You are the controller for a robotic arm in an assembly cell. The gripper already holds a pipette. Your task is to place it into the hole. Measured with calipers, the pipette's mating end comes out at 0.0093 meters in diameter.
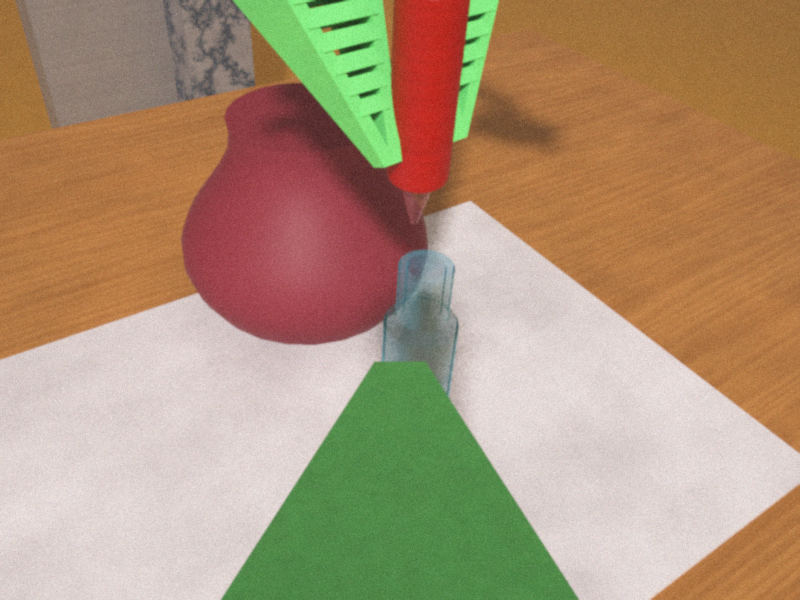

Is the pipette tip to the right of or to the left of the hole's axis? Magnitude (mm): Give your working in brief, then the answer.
Lower end at [413, 222], hole at [426, 266]
Gap along the axis ≈ 10.2 mm
Pushed straight in, it lands at [411, 253]
Its miss has a component of 16.4 px to the left
Scale that way ≈ 3.74 px/mm
Offset = 16.4 / 3.74 = 4.4 mm
Answer: 4.4 mm left

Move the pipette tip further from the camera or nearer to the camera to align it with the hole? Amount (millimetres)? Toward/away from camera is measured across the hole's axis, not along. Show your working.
Lower end at [413, 222], hole at [426, 266]
Gap along the axis ≈ 10.2 mm
Pushed straight in, it lands at [411, 253]
Its miss has a component of 11.8 px further from the camera
Scale that way ≈ 2.25 px/mm
Offset = 11.8 / 2.25 = 5.2 mm
Answer: 5.2 mm nearer

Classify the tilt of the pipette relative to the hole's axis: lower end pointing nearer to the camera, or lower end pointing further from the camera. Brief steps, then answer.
If it were straight, the pipette would be seen about 56° from end-on
It's seen about 47° from end-on
Its rear end leans 56 - 47 = 9° nearer to the camera, so its lower end points further from the camera
Answer: Further

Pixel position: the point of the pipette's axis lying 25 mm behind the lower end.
[420, 144]

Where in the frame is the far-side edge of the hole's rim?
[427, 254]

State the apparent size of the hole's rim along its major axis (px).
40

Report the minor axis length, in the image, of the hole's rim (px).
24

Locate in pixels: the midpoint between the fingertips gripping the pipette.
[421, 151]

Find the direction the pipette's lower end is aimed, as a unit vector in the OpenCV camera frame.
[-0.04, 0.65, 0.76]

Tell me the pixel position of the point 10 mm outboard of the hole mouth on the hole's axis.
[429, 235]

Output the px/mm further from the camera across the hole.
2.3
